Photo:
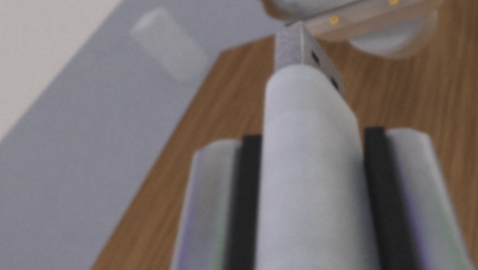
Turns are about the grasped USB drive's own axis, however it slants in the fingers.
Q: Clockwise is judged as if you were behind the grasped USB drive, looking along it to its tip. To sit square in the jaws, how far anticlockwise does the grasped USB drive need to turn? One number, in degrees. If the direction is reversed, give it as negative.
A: -29
